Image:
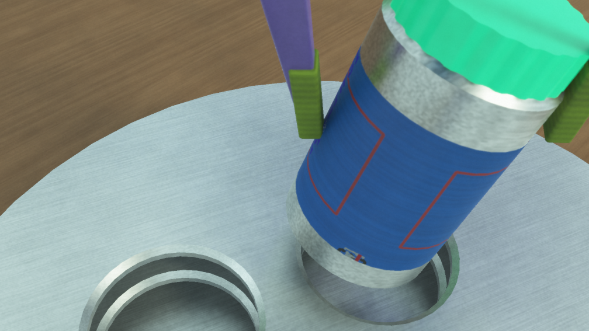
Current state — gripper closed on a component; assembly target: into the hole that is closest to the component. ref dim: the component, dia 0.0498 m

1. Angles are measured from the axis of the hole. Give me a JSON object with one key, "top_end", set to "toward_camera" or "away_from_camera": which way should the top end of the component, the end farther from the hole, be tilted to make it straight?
{"top_end": "toward_camera"}
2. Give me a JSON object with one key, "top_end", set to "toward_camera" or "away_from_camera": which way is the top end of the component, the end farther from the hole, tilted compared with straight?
{"top_end": "away_from_camera"}
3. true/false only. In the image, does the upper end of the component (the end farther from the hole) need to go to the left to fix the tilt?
true
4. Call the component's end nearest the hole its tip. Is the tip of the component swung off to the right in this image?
No.
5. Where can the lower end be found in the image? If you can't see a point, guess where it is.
[355, 226]
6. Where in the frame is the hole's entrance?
[377, 248]
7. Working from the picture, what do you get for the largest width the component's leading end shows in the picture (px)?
141
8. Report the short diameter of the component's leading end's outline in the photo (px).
95
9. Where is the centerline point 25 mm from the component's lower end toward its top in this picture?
[389, 174]
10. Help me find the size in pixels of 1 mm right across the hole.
3.0
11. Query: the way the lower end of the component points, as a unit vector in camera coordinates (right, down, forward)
[-0.33, 0.69, 0.64]
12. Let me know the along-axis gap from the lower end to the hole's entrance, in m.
0.0113
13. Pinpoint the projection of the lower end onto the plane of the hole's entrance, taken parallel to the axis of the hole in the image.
[351, 245]
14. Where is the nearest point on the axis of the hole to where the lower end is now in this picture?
[383, 229]
